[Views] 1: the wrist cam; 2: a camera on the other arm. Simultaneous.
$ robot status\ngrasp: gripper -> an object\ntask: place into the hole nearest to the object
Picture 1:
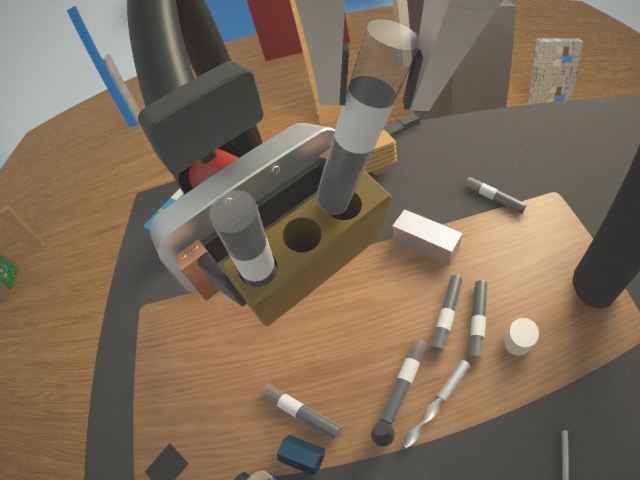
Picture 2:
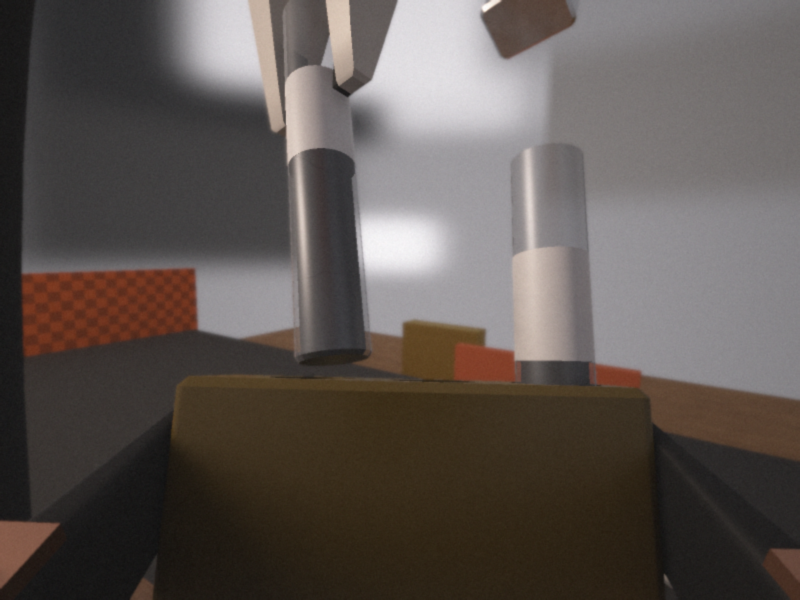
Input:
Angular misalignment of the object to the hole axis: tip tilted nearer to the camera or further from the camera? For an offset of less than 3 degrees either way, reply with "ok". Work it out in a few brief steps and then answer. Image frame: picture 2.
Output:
If it were straight, the object would be seen about 91° from end-on
It's seen about 98° from end-on
Its tail end leans 98 - 91 = 7° further from the camera, so its tip points nearer to the camera
=> Nearer

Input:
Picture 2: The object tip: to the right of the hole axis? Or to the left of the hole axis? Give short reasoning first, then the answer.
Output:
Tip at (334, 360), hole at (313, 377)
Gap along the axis ≈ 3.7 mm
Pushed straight in, it lands at (333, 378)
Its miss has a component of 20.4 px to the right
Scale that way ≈ 4.88 px/mm
Offset = 20.4 / 4.88 = 4.2 mm
=> Right

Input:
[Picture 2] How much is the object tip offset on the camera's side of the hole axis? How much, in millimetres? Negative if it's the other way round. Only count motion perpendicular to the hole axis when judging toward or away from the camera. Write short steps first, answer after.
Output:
Picture 2: tip at (334, 360), hole at (313, 377)
Picture 1: tip at (331, 201), hole at (343, 203)
Let g be the gap along the axis, d the offset away from picture 2's camera, and s the offset to the right in picture 2
s ≈ 4.2 mm
In picture 2 it looks 3.6 mm out along the axis: 1.0 g + 0.03 d = 3.6
In picture 1 it looks -5.5 mm across the axis (right is positive): 0.86 d - 0.52 s = -5.5
Solving: g = 3.7 mm, d = -3.9 mm
=> 3.9

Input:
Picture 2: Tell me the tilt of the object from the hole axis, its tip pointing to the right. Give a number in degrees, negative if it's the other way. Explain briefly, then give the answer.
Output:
Tip at (334, 360)
50 mm back along its center line: (321, 152)
If it were straight, that would be at (345, 137)
The difference has a component of 23.8 px to the left
At about 4.37 px/mm, that's 23.8 / 4.37 = 5.4 mm
Its tail end leans asin(5.4 / 50) = 6° that way, so its tip points to the right
=> 6

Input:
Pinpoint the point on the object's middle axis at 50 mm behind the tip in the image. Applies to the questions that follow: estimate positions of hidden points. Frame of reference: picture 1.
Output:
(358, 128)

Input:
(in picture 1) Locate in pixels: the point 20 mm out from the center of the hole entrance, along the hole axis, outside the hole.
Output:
(345, 179)

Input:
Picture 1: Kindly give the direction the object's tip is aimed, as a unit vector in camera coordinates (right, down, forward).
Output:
[-0.17, 0.43, 0.89]

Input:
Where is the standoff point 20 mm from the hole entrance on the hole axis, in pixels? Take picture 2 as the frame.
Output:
(318, 285)

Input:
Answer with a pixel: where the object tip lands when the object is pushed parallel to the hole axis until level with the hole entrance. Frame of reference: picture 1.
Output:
(331, 205)
